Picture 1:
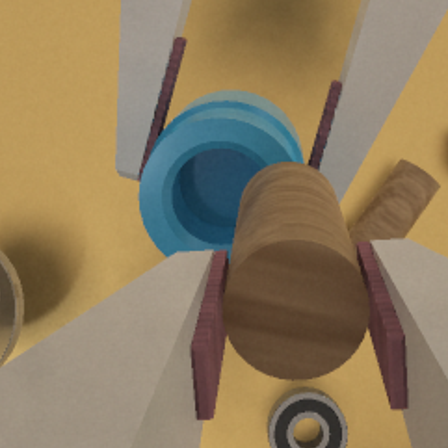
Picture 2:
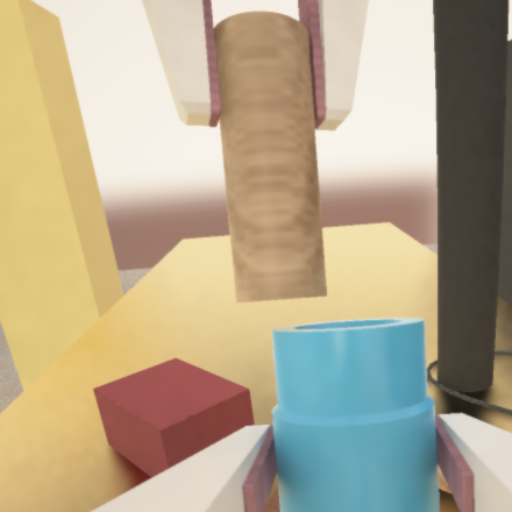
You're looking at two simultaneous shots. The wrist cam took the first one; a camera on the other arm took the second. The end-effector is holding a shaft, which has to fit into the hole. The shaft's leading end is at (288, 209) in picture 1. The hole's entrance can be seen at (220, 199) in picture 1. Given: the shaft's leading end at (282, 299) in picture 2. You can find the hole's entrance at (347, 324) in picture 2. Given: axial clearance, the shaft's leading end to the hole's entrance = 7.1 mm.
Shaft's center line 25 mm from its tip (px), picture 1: (291, 243)
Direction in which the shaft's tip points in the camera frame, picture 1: [0.02, -0.15, 0.99]
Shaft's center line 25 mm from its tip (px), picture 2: (273, 190)
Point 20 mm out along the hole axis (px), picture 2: (341, 240)
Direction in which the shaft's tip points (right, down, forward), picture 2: [0.07, 0.99, 0.11]
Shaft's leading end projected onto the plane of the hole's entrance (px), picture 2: (284, 329)
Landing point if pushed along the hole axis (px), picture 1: (288, 202)

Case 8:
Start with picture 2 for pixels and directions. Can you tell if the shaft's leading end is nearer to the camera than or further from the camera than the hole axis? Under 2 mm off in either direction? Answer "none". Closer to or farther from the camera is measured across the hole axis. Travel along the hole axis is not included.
Nearer

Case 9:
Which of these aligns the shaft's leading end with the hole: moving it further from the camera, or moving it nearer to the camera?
Further

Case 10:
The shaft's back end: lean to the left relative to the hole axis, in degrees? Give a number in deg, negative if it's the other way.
0.2

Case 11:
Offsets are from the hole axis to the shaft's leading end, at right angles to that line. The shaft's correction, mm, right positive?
15.1 mm
